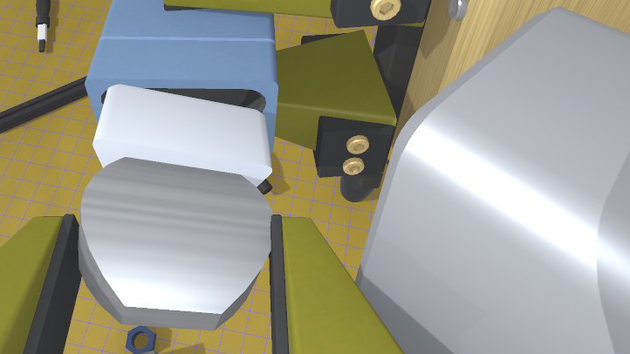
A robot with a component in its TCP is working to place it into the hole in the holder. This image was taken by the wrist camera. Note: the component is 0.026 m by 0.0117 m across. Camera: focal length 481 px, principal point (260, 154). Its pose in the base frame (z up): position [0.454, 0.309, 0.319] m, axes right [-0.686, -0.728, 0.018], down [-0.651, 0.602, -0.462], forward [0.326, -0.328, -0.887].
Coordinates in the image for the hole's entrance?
(186, 120)

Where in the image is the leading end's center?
(184, 122)

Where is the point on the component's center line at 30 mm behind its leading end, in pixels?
(174, 273)

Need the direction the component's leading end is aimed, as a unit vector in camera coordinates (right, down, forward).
[-0.07, -0.68, 0.73]

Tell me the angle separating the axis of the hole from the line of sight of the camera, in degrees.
46°

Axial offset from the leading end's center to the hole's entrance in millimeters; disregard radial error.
8 mm

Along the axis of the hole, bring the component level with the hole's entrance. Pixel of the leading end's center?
(188, 91)

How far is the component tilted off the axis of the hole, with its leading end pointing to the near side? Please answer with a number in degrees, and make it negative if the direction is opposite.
-7

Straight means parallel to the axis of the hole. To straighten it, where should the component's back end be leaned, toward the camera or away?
It should be leaned away from the camera.

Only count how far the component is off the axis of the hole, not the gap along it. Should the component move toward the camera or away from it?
away

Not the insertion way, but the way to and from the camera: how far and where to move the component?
8 mm farther from the camera

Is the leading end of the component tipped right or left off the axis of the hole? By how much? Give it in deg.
Left, 2°

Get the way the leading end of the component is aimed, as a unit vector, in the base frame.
[0.73, -0.60, -0.34]

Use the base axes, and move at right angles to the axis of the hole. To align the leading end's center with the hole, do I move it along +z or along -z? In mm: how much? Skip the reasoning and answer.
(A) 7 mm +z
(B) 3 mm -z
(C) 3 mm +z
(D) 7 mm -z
D

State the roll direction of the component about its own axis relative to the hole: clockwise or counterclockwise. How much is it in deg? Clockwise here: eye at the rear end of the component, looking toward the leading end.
Clockwise, 15°

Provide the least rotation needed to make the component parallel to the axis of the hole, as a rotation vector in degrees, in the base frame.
[-5, -4, -3]
